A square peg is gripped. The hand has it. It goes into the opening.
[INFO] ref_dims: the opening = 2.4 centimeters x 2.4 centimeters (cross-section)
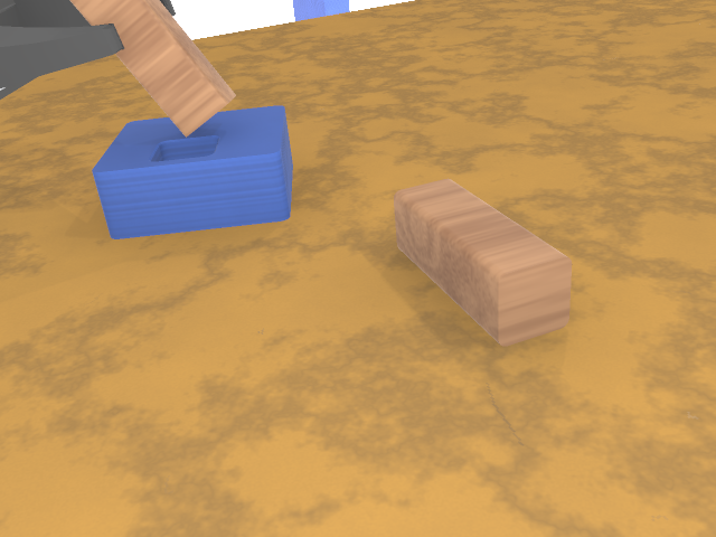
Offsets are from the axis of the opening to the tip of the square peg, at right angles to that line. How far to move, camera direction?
12.7 mm toward the camera.
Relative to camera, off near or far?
Far
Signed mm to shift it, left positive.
12.6 mm
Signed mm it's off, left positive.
-12.6 mm
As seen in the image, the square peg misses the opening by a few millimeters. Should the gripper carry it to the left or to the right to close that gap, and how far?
To the left, 12.6 mm
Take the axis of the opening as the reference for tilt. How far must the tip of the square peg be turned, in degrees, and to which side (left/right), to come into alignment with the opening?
29 degrees, left
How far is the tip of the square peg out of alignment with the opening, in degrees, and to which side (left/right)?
29 degrees, right
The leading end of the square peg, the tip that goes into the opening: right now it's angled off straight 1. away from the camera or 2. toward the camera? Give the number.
2
